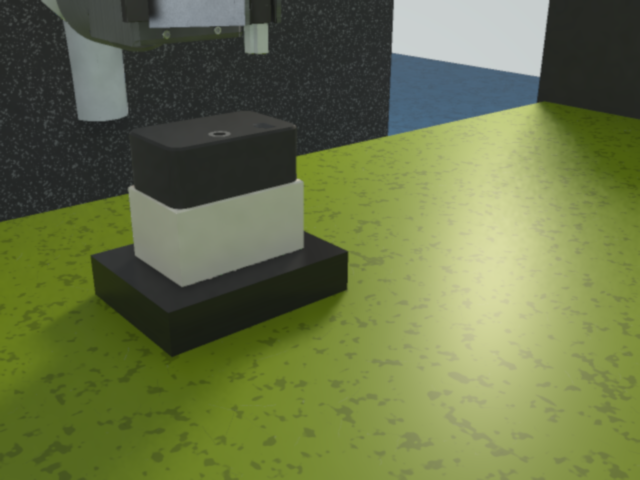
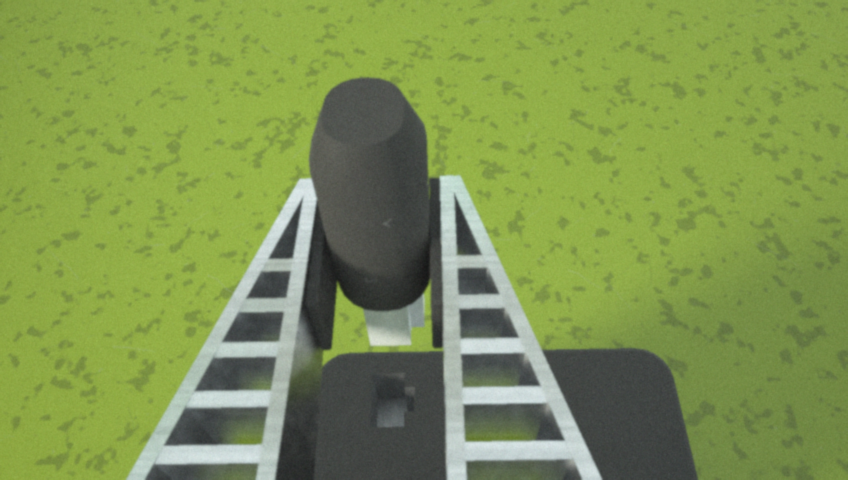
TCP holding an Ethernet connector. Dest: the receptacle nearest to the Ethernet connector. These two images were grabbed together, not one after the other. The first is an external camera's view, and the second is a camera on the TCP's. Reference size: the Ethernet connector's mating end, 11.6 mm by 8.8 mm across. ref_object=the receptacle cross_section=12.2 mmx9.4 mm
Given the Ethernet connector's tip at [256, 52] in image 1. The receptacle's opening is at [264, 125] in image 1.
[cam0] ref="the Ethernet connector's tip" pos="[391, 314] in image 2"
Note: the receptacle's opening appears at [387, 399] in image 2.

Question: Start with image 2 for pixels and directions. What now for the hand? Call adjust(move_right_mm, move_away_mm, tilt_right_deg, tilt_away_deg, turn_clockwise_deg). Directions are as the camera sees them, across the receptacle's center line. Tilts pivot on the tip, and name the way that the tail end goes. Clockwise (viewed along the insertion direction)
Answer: adjust(-3.4, 1.4, 0, 0, 0)
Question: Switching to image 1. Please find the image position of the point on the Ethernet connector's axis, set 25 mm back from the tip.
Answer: [255, 1]
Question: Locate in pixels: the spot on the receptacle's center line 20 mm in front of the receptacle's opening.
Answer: [263, 88]
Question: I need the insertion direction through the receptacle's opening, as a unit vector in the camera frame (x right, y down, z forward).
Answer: [-0.01, 0.92, 0.39]
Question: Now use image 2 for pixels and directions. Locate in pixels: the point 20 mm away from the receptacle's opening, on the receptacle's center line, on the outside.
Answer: [380, 360]
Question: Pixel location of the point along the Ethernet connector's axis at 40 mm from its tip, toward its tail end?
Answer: [369, 151]
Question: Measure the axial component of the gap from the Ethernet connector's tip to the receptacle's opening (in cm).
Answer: 3.92 cm
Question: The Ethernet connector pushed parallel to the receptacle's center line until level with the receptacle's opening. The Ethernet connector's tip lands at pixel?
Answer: [404, 402]
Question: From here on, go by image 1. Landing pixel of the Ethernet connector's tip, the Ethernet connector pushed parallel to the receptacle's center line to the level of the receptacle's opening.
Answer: [258, 126]
